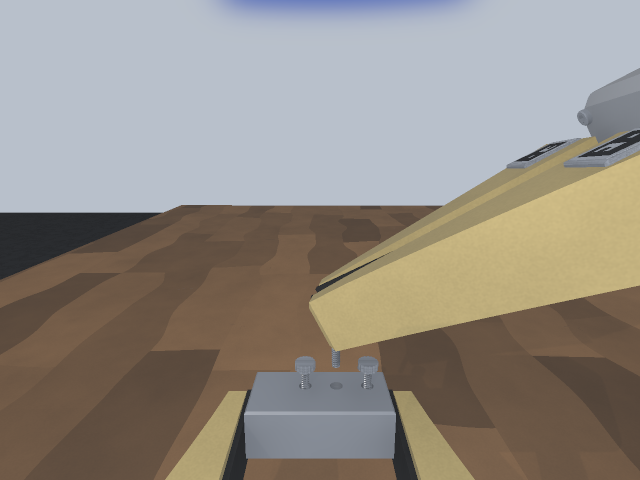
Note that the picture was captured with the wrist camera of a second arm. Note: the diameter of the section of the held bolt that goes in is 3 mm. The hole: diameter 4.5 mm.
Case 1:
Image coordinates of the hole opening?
(336, 385)
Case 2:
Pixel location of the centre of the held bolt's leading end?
(335, 365)
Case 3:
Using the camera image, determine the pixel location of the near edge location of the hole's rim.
(336, 389)
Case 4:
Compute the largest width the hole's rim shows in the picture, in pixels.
13 px
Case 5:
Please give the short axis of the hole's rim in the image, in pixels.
8 px
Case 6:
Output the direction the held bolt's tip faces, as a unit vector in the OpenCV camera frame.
[0.01, 0.98, 0.19]
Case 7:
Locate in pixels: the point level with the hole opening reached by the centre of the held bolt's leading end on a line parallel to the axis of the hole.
(335, 391)
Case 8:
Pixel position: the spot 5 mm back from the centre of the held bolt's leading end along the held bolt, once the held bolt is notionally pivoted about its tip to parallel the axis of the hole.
(336, 352)
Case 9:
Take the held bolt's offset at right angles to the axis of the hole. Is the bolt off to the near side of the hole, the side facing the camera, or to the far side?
near
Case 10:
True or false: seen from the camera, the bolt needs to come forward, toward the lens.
False
